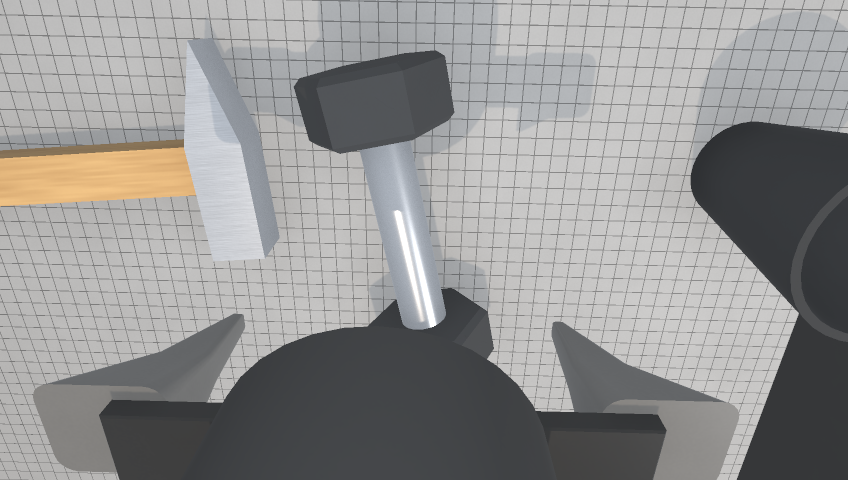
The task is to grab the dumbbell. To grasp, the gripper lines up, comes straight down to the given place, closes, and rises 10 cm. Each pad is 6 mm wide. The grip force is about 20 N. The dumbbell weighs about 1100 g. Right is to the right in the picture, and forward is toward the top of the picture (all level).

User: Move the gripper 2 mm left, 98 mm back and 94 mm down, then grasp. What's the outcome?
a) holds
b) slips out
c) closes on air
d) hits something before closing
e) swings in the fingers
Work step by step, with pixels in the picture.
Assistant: Open fingertips: [321, 374] and [496, 379]
Their height above the table: 25 mm
Way in: clear.
Between the pads: nothing. They close 5 mm to the side of it.
Answer: c

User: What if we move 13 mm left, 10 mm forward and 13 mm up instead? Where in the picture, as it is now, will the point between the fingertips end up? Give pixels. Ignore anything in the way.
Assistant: [352, 321]

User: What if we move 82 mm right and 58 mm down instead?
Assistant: [596, 252]
